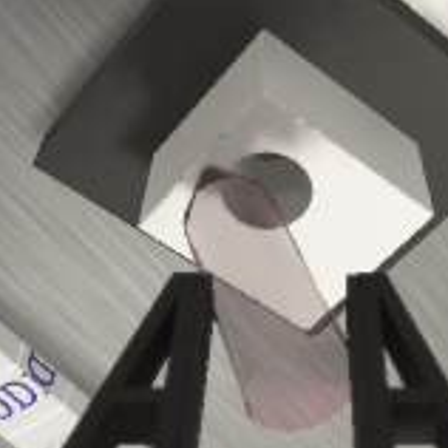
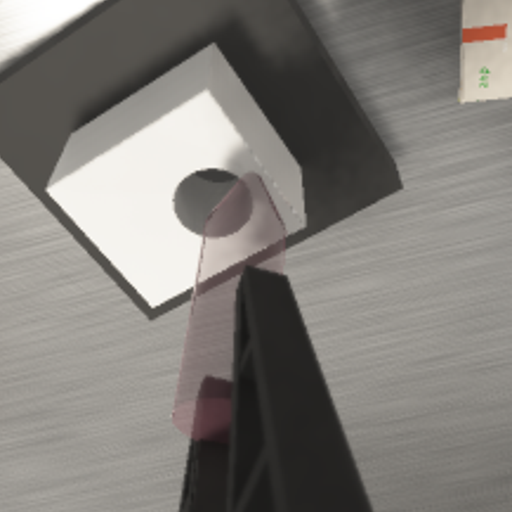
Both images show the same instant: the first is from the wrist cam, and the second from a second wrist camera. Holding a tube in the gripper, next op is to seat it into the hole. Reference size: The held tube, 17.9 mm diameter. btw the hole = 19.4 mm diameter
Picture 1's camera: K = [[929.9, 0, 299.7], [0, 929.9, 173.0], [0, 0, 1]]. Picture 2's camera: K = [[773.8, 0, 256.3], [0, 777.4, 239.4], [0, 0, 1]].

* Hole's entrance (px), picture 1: (266, 191)
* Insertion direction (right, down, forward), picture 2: [0.00, -0.55, 0.83]
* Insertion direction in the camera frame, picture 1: [-0.02, -0.54, 0.84]
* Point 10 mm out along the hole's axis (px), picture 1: (266, 219)
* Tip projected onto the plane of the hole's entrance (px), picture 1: (212, 166)
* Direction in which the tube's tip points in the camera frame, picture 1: [-0.30, -0.51, 0.81]
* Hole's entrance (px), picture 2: (213, 204)

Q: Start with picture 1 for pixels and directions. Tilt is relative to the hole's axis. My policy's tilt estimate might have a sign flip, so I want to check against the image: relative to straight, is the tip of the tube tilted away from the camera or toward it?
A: The tip is tilted away from the camera.

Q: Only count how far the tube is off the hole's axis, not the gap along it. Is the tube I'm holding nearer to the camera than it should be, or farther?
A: It's nearer than it should be.

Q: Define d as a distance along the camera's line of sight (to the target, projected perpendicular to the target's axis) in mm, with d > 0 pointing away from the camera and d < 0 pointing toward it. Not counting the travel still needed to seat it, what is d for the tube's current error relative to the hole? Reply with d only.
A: -5
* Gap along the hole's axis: 3 mm
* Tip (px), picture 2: (251, 178)
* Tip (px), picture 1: (211, 174)
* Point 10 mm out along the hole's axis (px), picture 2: (210, 226)
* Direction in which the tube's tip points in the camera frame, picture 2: [0.08, -0.75, 0.65]
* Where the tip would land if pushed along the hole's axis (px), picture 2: (252, 172)

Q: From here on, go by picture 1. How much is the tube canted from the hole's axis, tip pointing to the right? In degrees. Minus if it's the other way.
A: -16

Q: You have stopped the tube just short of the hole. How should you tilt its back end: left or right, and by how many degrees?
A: Left, 16°

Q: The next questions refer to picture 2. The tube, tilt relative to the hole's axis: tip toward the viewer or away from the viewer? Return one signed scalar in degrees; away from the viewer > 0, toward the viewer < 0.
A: -16

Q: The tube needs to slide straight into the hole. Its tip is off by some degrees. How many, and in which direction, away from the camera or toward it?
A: 16 degrees, toward the camera.
